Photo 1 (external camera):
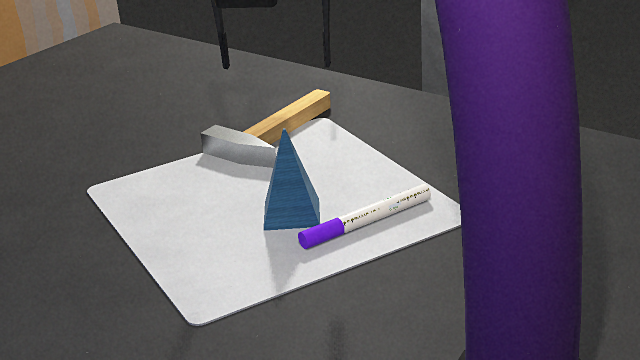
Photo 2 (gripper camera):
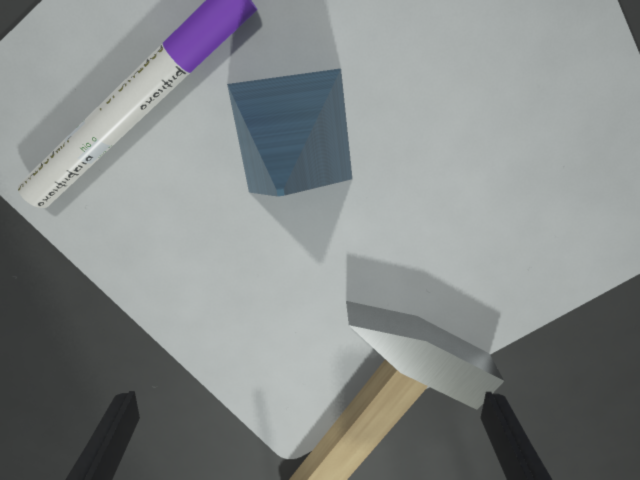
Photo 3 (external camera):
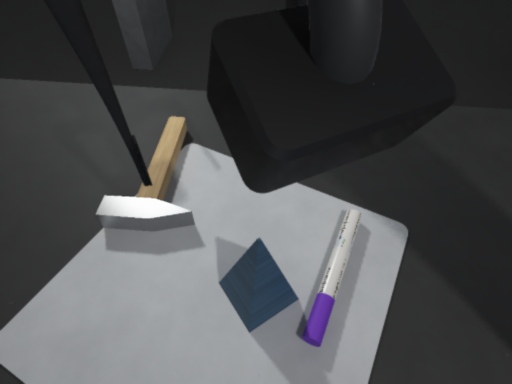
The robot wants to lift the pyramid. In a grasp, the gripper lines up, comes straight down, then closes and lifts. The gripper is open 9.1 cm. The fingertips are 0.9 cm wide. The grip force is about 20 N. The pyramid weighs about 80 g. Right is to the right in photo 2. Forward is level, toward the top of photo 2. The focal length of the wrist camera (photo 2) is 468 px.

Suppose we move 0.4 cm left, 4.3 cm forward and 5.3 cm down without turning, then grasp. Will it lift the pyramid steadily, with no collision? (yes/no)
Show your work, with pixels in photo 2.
Open fingertips: (158, 184) and (435, 187)
Their height above the table: 8.1 cm
Way in: clear.
The fingers overlap it by 0.9 cm from their tips.
Width at the pads: 0.8 cm
Once gripped, the pads press on it about 15° from head-on.
Weight: about 80 g
Center of mass: (290, 144), 0.0 cm horizontally from the middle of where it's gripped
The pads can hold that.
Answer: yes

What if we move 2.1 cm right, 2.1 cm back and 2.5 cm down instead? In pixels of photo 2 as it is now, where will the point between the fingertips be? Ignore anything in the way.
(374, 395)

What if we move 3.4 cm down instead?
(311, 328)

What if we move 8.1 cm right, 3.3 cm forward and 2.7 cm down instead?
(590, 247)
